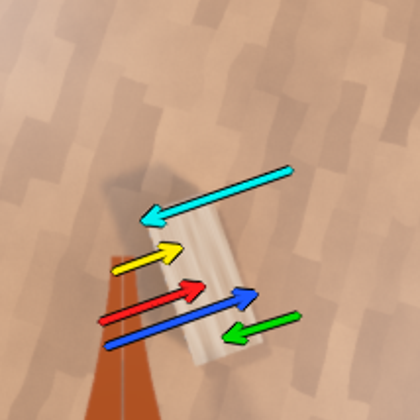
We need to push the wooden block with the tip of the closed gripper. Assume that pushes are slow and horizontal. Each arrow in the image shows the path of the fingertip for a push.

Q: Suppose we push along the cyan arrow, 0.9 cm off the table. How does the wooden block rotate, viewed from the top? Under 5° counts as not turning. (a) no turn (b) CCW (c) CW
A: b
